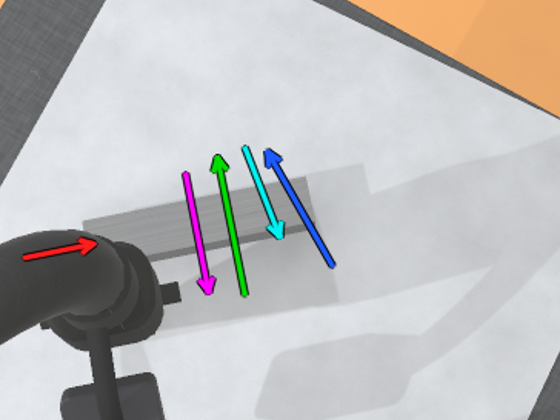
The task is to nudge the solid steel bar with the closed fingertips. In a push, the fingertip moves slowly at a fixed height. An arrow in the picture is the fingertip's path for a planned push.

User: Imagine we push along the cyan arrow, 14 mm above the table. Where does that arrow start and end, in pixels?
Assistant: From (245, 148) to (279, 236)

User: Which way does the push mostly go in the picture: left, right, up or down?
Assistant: down

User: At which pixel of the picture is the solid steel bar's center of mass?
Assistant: (200, 225)

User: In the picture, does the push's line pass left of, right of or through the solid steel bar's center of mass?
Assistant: Right of it

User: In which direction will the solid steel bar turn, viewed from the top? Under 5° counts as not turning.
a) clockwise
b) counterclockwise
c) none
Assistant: a
